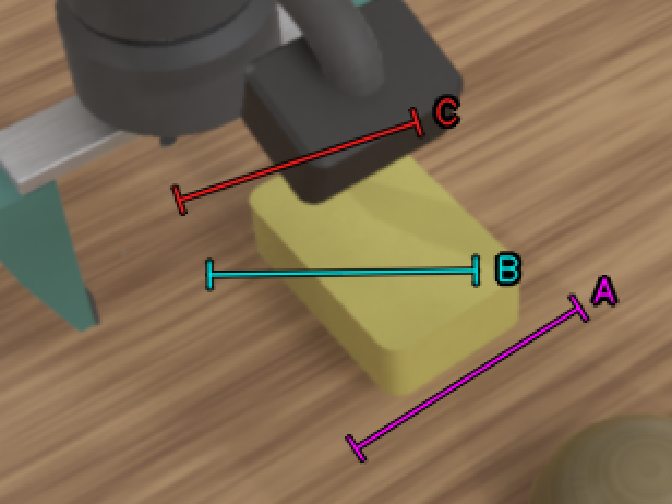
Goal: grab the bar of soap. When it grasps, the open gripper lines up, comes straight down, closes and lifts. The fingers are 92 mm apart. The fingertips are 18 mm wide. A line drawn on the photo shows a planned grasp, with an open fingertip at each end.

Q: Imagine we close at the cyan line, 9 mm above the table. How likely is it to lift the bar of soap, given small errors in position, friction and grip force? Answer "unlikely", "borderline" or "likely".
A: unlikely
